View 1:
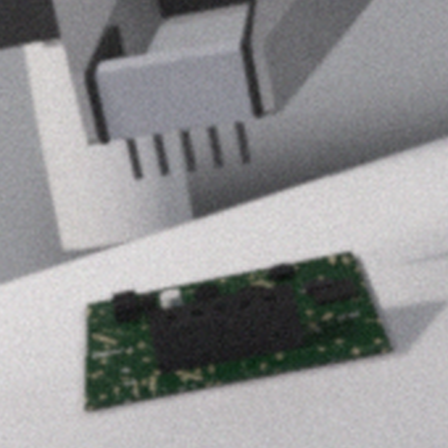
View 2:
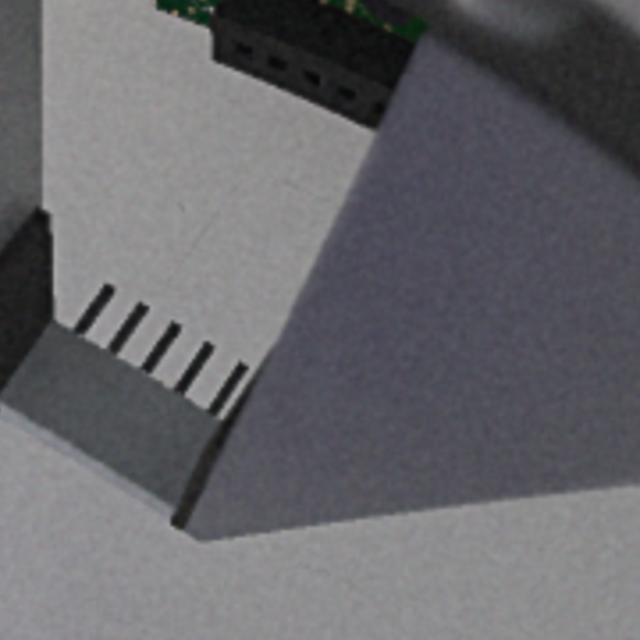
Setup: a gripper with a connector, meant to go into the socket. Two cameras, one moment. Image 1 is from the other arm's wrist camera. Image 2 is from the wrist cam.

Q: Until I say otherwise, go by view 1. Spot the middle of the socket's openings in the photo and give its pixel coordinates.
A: (221, 307)
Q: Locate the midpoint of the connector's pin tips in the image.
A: (192, 170)
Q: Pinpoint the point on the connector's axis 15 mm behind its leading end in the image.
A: (176, 94)
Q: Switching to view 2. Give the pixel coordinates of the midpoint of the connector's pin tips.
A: (176, 325)
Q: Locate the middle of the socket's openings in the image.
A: (311, 79)
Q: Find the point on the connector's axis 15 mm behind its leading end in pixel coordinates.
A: (116, 414)
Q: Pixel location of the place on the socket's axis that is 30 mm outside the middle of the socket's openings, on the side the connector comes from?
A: (198, 232)
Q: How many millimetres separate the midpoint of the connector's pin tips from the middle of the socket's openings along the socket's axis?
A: 36 mm
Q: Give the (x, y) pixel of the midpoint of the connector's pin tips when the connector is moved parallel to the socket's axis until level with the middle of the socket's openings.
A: (305, 143)
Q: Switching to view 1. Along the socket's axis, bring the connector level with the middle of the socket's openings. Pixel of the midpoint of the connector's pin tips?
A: (227, 340)
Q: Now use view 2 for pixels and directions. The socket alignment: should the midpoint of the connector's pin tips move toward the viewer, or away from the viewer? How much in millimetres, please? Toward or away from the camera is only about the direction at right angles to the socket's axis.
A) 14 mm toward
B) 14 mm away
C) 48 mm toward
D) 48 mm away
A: A
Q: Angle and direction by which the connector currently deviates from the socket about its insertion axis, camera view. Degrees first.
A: 9° clockwise
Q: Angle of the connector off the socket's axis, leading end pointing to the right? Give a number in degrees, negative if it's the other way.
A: 0
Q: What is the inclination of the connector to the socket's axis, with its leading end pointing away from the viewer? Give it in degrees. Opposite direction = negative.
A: 0
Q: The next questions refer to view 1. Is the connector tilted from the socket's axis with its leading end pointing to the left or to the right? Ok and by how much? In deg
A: 0°
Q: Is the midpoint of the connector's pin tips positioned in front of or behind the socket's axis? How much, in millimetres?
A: 14 mm in front
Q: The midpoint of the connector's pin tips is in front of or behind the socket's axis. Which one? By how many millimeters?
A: 14 mm in front
